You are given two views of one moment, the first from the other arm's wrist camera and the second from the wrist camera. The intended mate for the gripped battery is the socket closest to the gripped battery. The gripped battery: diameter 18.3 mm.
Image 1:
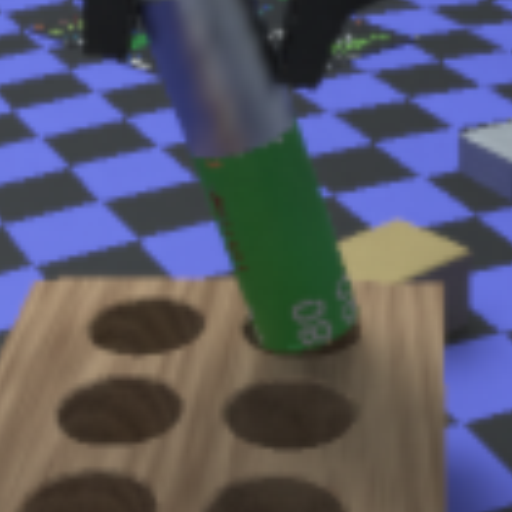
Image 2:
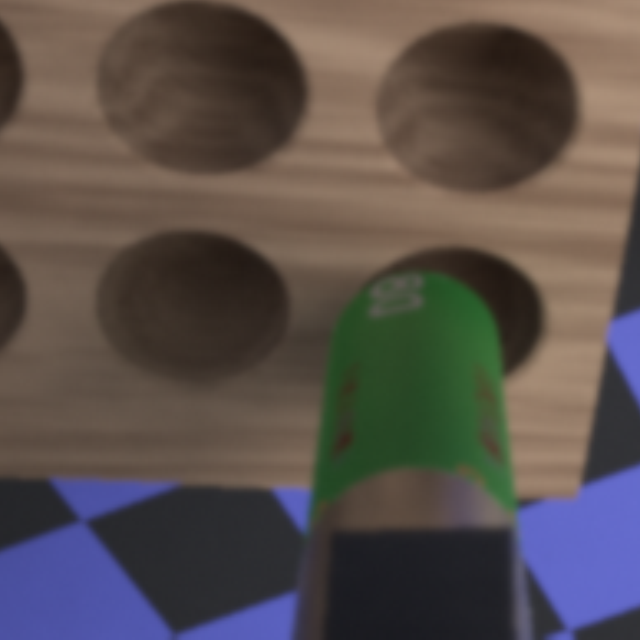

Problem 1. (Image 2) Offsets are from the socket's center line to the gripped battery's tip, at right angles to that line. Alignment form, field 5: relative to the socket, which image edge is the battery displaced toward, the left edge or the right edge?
Left edge

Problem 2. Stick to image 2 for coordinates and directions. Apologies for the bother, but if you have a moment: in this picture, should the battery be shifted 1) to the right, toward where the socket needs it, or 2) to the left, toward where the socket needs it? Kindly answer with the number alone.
1

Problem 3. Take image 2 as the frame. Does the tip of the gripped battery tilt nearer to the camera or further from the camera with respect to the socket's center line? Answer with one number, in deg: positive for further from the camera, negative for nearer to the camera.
+15.6

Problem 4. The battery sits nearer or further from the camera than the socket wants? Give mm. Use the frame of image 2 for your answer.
Further, 1 mm.

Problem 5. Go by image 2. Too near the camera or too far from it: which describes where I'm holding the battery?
Too far from it.

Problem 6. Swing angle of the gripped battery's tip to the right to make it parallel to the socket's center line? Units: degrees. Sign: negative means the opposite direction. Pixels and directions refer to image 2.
+0.9

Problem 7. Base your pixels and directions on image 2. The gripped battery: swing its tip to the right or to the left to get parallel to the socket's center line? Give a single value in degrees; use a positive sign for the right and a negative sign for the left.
+0.9

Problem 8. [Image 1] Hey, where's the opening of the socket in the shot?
(302, 326)

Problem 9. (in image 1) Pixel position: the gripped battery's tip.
(308, 325)

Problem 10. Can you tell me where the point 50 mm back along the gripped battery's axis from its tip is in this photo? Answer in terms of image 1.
(217, 63)

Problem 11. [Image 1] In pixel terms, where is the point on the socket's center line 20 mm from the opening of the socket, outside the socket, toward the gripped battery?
(299, 224)

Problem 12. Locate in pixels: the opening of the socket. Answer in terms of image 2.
(449, 326)

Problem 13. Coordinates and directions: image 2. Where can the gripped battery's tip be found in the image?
(414, 350)

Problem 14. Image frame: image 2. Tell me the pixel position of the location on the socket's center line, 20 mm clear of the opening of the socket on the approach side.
(449, 472)

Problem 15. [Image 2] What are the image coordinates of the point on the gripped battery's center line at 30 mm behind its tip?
(412, 517)

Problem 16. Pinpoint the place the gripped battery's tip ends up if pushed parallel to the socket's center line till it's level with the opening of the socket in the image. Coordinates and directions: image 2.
(415, 334)

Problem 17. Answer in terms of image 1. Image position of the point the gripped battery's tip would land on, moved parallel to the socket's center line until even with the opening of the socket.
(308, 336)

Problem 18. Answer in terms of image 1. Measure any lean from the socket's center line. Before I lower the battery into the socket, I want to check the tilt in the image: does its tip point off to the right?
Yes

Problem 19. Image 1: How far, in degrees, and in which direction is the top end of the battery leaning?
15.6° to the left
